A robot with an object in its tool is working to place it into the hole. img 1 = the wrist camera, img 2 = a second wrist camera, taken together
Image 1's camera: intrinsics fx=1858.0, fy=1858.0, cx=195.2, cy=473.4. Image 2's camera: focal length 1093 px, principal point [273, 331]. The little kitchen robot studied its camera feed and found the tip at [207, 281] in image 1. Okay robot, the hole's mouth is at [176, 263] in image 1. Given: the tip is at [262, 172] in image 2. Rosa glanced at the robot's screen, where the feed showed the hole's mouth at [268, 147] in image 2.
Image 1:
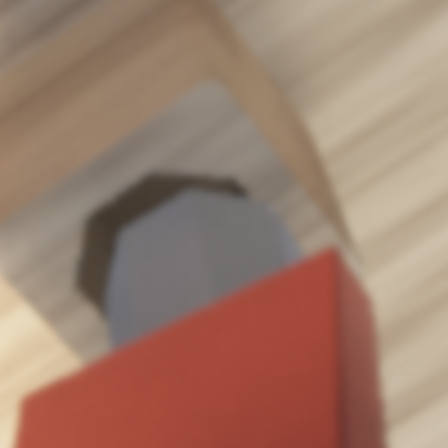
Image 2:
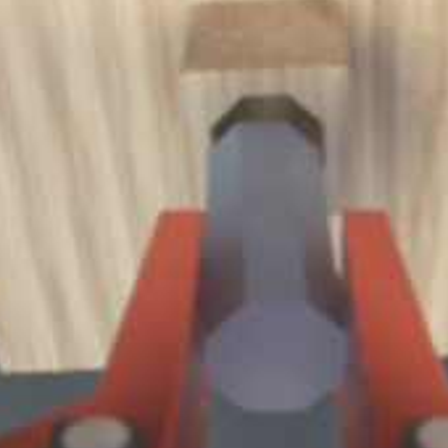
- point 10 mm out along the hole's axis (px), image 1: [192, 333]
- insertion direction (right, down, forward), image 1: [-0.12, -0.60, 0.79]
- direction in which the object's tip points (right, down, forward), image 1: [-0.10, -0.57, 0.81]
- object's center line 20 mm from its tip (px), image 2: [268, 256]
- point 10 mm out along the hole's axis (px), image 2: [267, 185]
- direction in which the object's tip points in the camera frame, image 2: [-0.05, -0.62, 0.78]
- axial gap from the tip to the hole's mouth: 3.5 mm
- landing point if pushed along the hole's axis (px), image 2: [262, 158]
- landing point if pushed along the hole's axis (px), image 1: [201, 258]
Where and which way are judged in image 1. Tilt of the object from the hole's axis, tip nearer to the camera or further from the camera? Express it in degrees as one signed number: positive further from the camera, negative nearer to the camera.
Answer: 2
